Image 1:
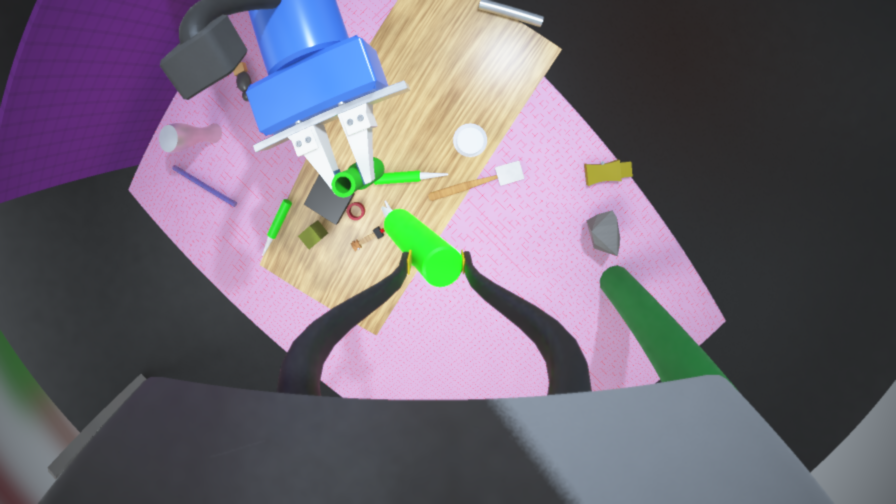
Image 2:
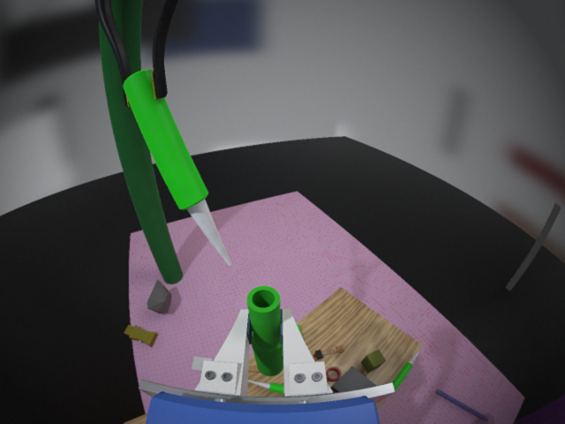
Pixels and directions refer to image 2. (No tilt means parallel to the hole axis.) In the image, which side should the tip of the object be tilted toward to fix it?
Left
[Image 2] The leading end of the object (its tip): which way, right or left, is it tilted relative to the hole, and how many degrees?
Right, 18.4°
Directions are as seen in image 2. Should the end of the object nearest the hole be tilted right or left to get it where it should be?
left
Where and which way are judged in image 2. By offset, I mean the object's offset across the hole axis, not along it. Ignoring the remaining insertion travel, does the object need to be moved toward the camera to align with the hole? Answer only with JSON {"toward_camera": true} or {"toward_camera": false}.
{"toward_camera": true}
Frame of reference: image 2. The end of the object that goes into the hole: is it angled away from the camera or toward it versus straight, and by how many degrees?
Toward the camera, 12.7°
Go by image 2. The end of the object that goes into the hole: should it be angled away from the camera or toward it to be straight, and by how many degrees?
Away from the camera, 12.7°
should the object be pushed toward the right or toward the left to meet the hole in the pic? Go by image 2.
toward the right
